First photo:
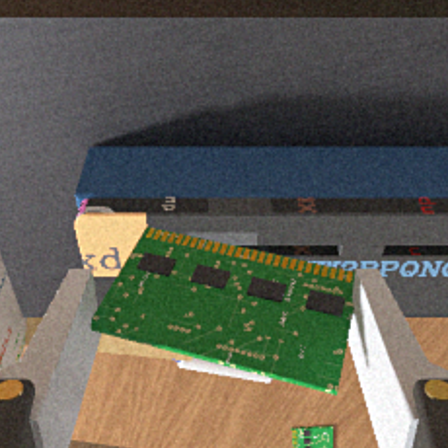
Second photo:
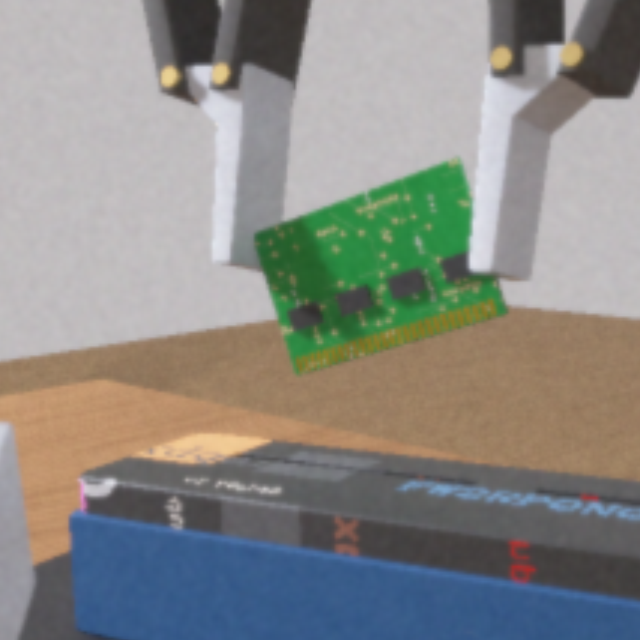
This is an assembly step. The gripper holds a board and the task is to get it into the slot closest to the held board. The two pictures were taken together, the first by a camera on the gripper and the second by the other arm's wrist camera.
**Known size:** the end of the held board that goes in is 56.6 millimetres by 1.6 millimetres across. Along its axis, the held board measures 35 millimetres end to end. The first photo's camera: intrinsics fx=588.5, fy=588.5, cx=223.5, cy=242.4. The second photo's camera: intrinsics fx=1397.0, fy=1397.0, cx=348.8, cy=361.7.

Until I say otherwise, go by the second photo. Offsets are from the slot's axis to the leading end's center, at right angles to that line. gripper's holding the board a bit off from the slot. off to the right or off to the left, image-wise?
to the right
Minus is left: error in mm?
11.3 mm
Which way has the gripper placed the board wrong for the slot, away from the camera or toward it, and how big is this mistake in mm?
Away from the camera, 18.7 mm.
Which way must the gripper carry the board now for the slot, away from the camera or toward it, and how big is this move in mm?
Toward the camera, 18.7 mm.
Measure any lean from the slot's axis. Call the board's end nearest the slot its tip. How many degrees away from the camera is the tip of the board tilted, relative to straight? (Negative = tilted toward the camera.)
-8°
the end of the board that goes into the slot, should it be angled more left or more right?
left
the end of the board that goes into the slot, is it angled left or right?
right
